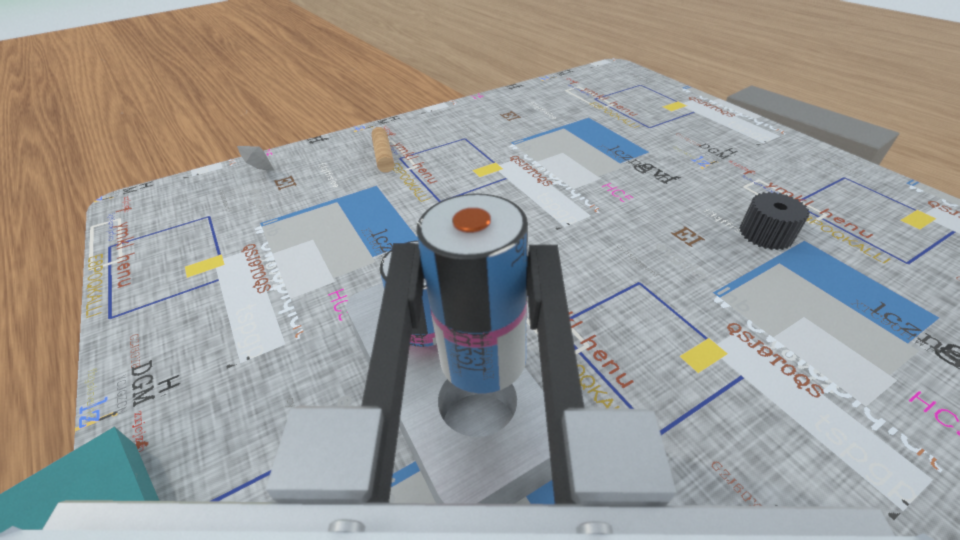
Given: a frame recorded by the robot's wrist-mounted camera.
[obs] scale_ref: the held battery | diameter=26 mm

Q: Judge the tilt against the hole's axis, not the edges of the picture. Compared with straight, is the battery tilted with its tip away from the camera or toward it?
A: It's tilted with its tip toward the camera.

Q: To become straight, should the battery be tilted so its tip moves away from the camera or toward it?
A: It should be tilted so its tip moves away from the camera.

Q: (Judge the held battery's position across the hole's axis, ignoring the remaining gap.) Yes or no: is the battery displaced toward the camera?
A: Yes

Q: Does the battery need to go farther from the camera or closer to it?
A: Farther from the camera, by 0.7 mm.

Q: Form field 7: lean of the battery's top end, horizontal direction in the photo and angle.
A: Left, 2°

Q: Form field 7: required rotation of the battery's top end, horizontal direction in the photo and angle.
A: Right, 2°

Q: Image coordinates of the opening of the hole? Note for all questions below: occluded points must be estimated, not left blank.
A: (477, 399)

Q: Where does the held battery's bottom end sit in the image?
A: (483, 357)

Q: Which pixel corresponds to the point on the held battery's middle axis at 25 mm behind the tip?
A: (478, 298)

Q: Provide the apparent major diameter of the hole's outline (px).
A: 79

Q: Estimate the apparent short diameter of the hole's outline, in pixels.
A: 71

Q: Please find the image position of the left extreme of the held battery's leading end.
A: (440, 360)

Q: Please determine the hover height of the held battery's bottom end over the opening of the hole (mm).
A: 24.9

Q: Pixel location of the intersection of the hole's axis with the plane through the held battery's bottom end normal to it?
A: (475, 355)

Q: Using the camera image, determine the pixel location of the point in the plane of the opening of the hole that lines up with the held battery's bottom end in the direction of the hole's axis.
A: (484, 400)
